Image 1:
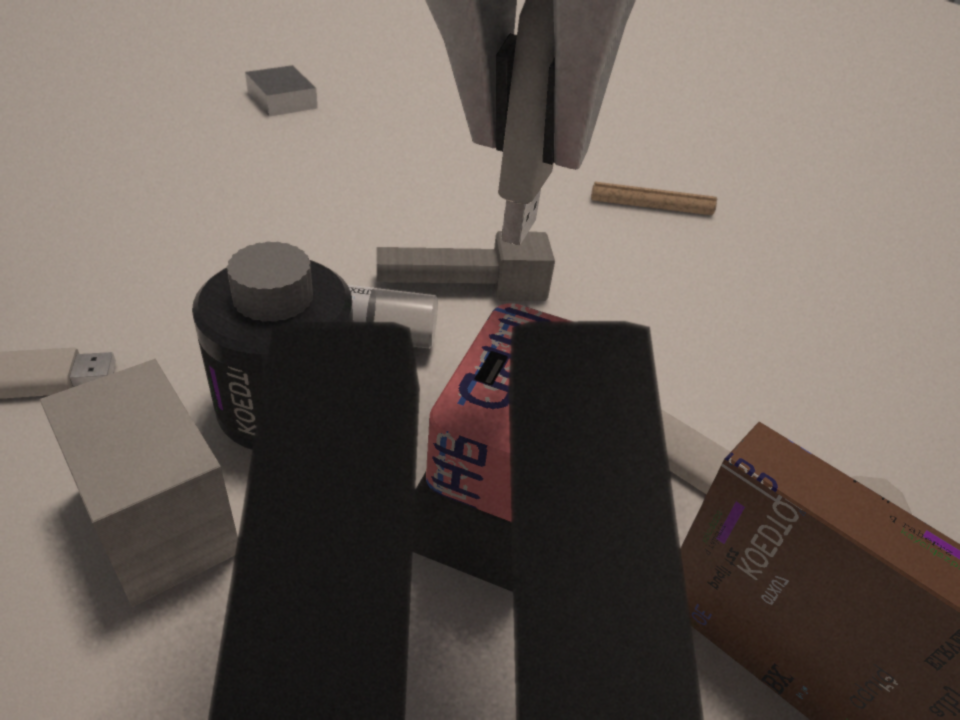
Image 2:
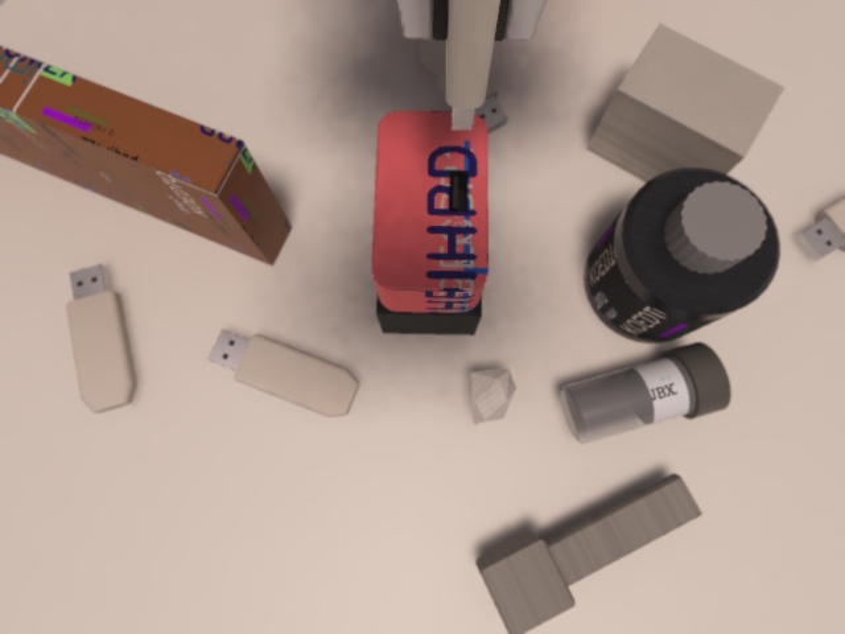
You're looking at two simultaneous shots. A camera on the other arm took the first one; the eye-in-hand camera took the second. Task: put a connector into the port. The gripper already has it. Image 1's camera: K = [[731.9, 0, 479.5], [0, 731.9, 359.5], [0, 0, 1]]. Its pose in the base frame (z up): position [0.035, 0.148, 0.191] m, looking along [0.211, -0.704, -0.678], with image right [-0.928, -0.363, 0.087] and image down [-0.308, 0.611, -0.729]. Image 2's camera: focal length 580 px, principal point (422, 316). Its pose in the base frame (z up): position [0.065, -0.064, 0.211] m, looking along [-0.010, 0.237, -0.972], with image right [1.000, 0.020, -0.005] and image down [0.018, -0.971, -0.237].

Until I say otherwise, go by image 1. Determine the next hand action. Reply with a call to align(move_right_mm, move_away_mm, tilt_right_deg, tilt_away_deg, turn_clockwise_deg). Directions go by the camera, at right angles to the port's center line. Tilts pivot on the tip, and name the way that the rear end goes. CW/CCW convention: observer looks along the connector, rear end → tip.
align(-1.9, -0.5, 0, 1, 0)
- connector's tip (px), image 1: (518, 230)
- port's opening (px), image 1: (491, 367)
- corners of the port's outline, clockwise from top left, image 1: (490, 350), (508, 356), (492, 386), (473, 379)
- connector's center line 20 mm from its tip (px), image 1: (530, 149)
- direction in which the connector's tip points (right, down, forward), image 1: [-0.09, 0.72, 0.69]
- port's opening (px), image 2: (458, 191)
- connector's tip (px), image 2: (461, 106)
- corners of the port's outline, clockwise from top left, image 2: (449, 170), (468, 171), (467, 211), (449, 211)
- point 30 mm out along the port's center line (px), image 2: (465, 134)
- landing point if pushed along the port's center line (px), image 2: (452, 194)
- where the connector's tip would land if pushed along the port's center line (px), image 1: (498, 367)
